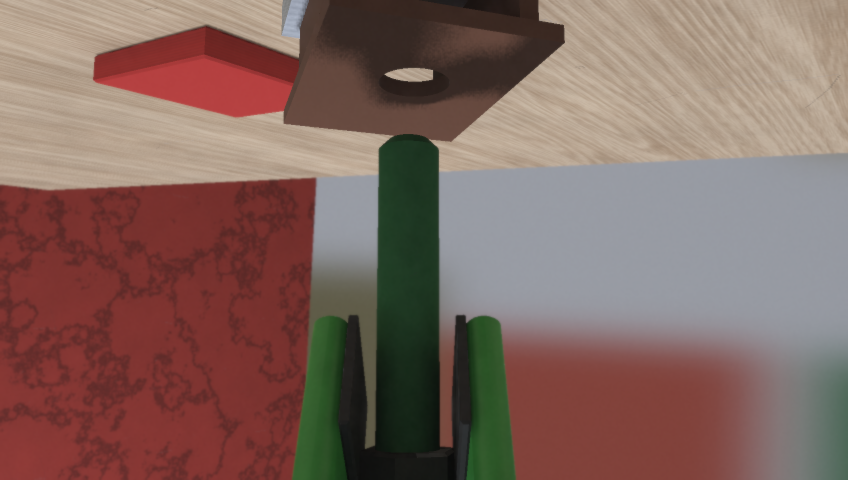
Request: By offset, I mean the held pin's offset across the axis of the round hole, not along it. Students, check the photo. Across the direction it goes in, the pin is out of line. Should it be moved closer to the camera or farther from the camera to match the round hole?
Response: Closer

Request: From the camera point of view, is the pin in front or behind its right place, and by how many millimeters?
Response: Behind, 5.5 mm

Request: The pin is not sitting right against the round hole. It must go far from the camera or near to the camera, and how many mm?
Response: Near to the camera, by 5.5 mm.

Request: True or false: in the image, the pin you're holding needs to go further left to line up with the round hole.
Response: False

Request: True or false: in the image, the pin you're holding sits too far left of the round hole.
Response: True
